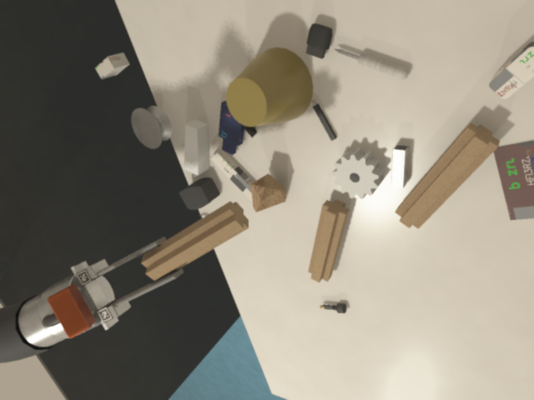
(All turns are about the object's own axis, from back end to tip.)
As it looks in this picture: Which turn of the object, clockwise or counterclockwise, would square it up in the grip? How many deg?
31° clockwise

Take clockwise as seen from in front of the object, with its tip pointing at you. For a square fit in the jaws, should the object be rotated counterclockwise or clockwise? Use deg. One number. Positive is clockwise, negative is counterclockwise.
31
